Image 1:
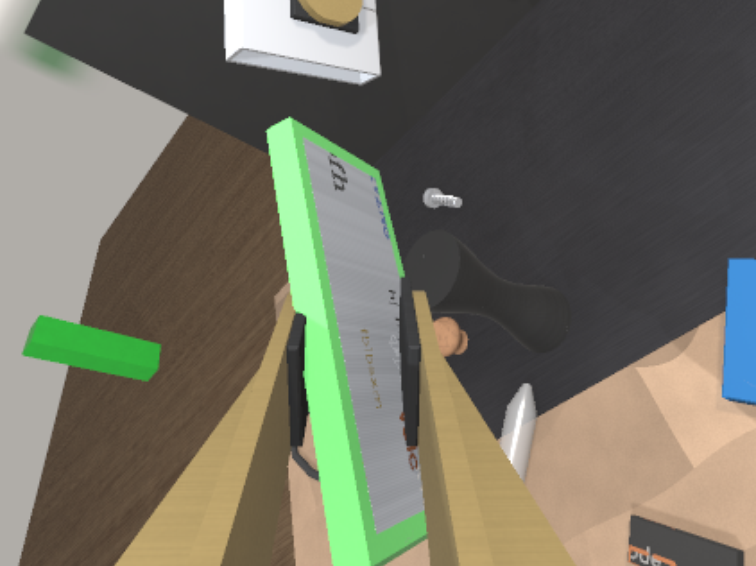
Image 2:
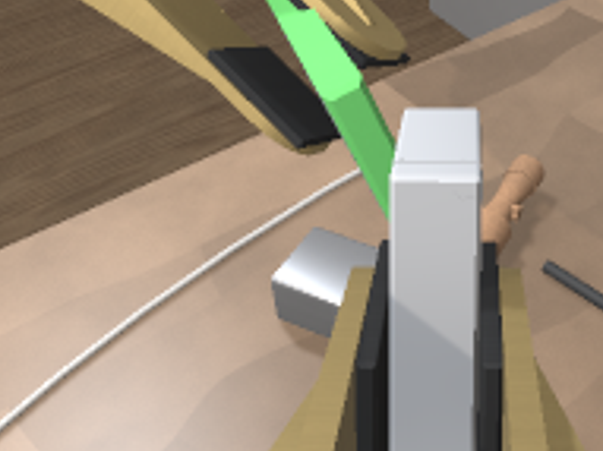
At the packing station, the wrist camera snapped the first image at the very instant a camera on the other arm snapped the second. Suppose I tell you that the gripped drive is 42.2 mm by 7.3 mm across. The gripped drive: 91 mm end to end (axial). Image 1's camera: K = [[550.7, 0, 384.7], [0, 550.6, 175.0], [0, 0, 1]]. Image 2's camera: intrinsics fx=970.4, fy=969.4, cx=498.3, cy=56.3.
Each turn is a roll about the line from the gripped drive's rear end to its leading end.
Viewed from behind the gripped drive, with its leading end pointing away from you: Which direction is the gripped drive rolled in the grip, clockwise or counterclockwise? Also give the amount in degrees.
31 deg counterclockwise

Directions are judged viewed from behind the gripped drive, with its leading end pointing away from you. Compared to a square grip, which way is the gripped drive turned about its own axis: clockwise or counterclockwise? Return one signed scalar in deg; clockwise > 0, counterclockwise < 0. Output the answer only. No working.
-31

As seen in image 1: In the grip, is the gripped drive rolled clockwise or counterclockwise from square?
counterclockwise
